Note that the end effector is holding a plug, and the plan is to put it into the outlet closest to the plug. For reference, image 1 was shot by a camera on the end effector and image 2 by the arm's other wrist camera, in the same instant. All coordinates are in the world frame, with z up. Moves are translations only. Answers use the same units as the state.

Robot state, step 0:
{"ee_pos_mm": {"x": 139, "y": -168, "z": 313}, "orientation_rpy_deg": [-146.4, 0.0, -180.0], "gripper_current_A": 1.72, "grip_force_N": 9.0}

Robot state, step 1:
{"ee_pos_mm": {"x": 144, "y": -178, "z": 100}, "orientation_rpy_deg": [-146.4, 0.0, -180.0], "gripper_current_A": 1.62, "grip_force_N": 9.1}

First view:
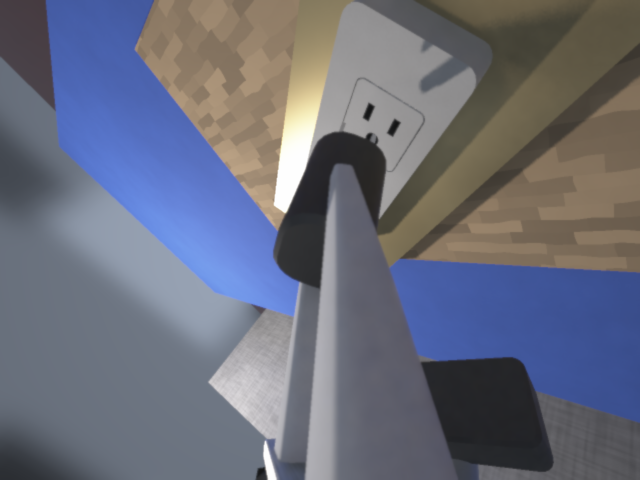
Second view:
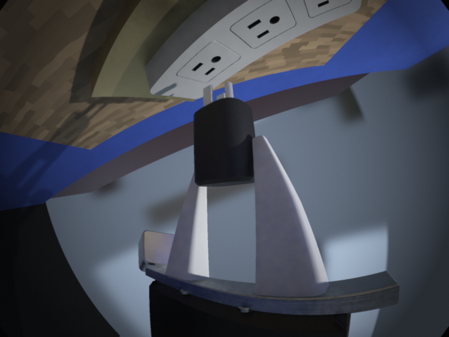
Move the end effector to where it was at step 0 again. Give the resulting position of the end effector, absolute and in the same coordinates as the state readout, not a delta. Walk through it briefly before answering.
Now at {"x": 144, "y": -178, "z": 100}
Move by {"x": -5, "y": 10, "z": 213}
x: 144 - 5 = 139
y: -178 + 10 = -168
z: 100 + 213 = 313
=> {"x": 139, "y": -168, "z": 313}

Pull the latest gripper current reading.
1.62 A

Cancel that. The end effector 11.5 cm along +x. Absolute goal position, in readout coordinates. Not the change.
{"x": 259, "y": -178, "z": 100}

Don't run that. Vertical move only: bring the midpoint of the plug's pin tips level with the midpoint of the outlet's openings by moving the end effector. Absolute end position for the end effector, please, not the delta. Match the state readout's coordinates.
{"x": 144, "y": -178, "z": 82}
